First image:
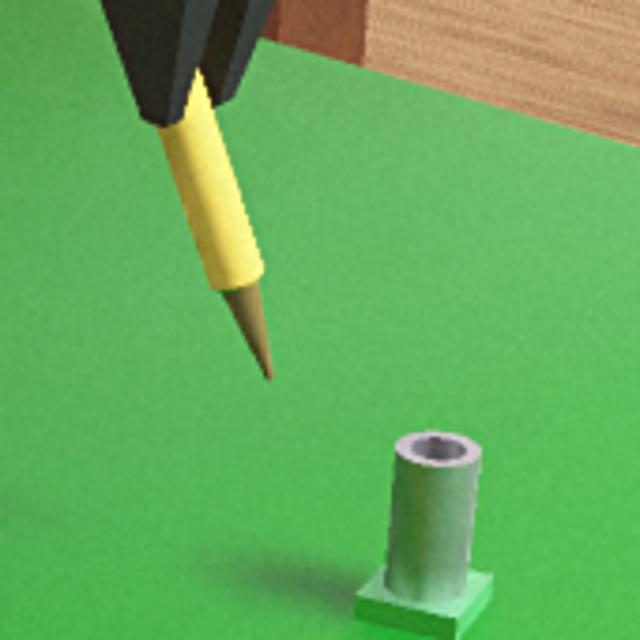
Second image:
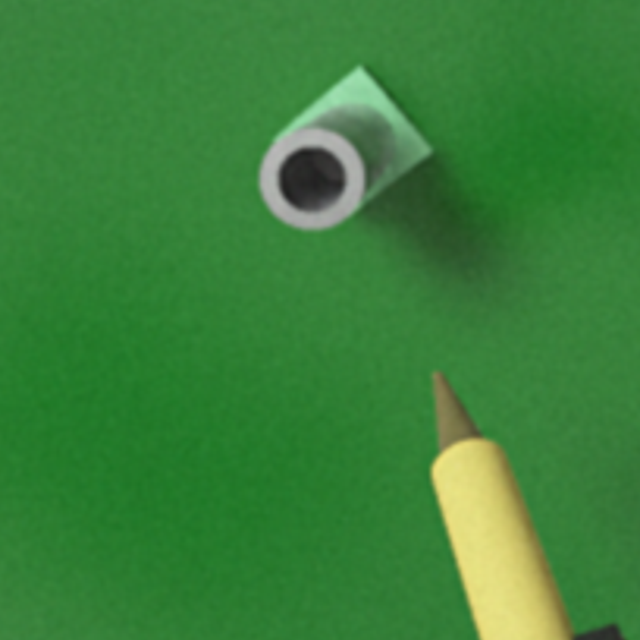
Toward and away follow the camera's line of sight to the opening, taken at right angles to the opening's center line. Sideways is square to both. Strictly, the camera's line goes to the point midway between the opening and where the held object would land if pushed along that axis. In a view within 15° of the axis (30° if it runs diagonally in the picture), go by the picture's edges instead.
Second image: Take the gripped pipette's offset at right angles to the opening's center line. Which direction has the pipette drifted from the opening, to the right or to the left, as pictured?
It has drifted to the right.
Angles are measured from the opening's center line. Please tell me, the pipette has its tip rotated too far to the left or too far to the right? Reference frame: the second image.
Too far to the left.
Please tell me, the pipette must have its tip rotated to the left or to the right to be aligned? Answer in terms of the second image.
To the right.
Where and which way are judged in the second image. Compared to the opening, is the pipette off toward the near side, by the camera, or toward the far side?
Toward the far side, 18.8 mm.
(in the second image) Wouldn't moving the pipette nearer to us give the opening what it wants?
Yes
